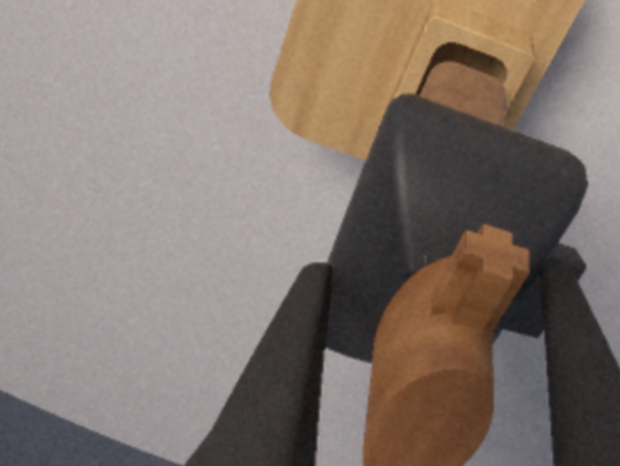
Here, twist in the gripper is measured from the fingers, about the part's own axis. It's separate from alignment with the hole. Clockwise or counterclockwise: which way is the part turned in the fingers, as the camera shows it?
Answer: clockwise
